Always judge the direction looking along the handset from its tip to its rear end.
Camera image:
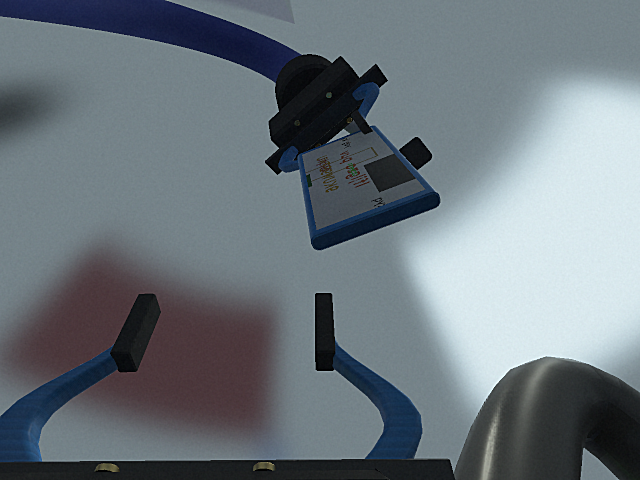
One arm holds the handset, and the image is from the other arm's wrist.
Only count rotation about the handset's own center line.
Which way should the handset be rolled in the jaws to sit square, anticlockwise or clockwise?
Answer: Anticlockwise
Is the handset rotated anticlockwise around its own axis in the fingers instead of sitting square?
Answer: No
